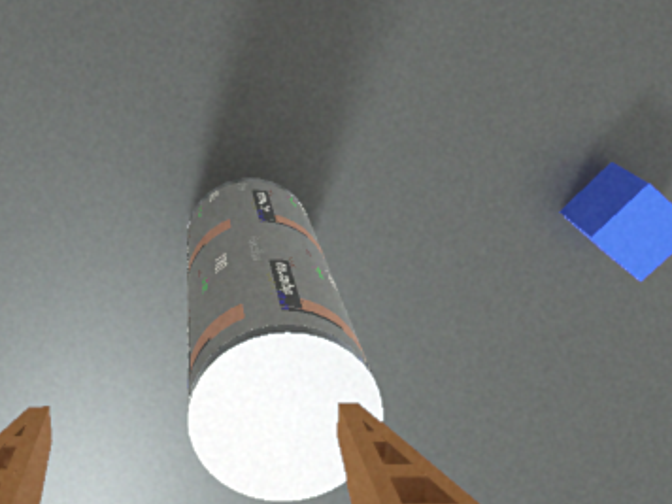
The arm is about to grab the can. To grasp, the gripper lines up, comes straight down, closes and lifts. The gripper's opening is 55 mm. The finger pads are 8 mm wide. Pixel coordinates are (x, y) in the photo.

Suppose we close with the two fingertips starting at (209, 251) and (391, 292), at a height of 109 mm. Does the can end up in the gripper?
No
